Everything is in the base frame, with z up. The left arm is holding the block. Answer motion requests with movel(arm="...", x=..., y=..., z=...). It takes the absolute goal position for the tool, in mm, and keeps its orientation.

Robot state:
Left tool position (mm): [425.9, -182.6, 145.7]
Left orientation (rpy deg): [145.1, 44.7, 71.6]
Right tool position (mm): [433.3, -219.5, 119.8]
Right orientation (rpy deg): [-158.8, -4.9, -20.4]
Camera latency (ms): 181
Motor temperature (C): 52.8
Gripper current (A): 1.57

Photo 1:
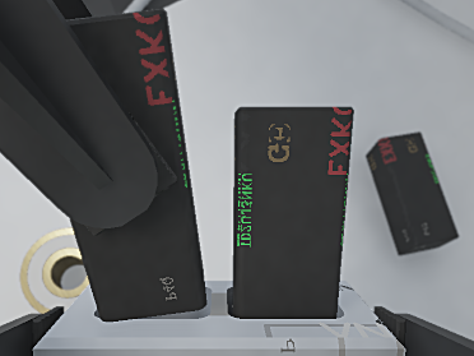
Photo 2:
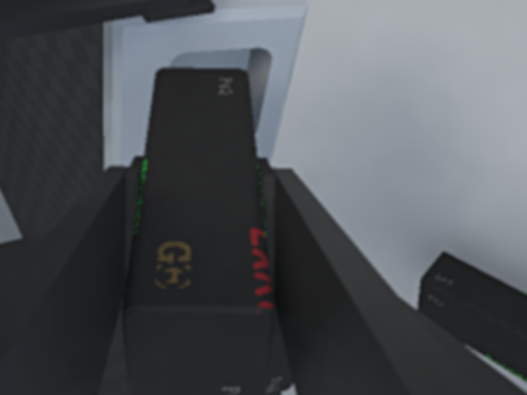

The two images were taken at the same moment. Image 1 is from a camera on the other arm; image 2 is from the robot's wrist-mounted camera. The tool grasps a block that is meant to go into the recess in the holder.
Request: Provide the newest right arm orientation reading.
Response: [-158.8, -4.9, -20.4]
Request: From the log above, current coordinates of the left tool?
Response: [425.9, -182.6, 145.7]
